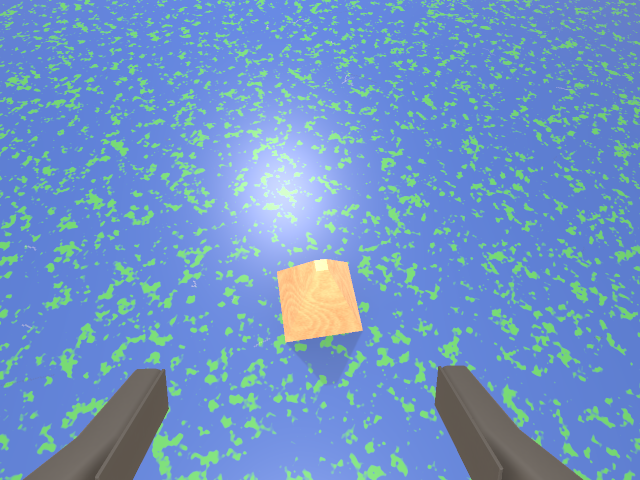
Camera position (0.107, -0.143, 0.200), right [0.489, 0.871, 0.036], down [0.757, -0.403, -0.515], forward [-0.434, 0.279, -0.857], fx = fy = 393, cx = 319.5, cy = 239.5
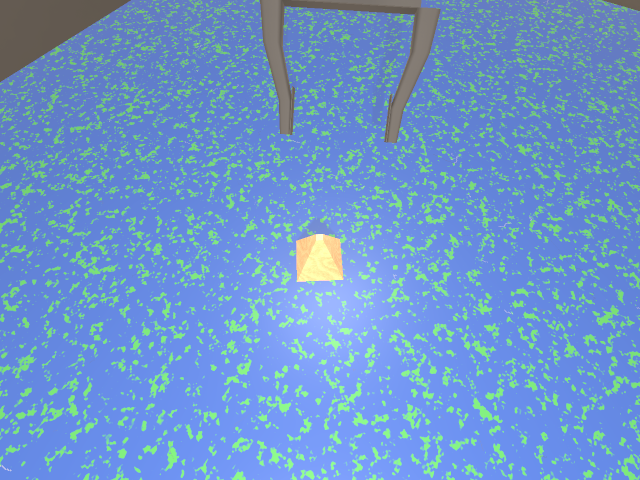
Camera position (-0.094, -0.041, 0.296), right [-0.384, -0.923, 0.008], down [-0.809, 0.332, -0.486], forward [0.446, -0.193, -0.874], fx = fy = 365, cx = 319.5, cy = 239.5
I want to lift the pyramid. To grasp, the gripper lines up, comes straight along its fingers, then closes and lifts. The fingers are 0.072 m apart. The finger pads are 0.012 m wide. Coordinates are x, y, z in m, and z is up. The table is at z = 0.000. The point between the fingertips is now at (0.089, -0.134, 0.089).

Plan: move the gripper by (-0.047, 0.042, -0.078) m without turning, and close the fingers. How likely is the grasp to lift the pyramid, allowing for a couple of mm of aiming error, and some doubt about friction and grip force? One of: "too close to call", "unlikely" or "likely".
likely

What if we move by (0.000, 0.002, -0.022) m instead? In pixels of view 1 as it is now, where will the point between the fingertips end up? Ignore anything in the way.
(308, 397)

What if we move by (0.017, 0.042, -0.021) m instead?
(440, 381)

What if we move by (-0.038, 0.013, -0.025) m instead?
(286, 290)
